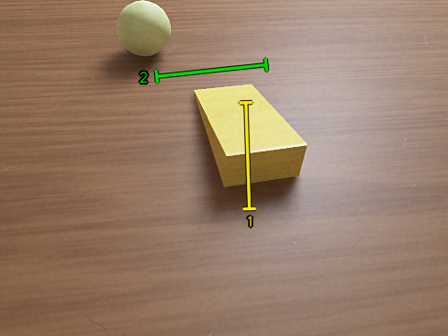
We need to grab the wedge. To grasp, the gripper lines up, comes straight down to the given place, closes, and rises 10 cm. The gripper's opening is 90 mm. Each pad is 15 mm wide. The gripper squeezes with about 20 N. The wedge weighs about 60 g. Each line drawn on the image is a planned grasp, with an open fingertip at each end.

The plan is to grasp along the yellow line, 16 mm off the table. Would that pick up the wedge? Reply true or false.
false
